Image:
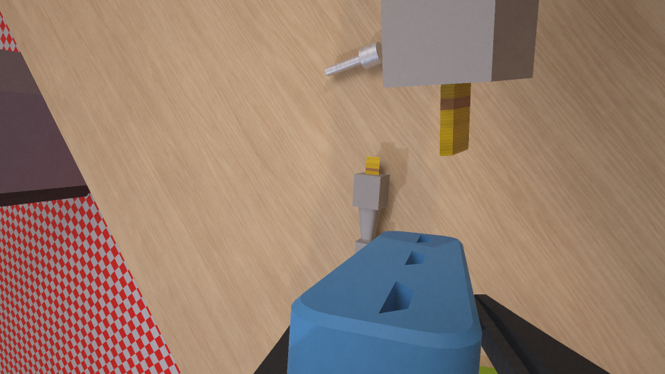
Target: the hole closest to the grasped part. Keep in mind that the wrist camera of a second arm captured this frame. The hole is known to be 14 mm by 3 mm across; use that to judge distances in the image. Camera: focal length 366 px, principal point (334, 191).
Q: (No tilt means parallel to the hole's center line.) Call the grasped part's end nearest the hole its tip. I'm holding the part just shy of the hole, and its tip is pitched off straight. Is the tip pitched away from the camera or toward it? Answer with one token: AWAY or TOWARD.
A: AWAY

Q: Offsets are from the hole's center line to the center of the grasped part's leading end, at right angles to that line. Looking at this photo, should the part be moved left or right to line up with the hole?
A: It should be moved left.

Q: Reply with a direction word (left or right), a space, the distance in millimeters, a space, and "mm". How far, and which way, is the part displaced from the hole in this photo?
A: right 6 mm

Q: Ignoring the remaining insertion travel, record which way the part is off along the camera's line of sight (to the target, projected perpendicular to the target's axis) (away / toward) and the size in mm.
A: Away, 4 mm

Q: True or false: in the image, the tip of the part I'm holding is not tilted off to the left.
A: True

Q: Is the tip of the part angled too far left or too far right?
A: Too far right

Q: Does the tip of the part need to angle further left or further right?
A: Further left
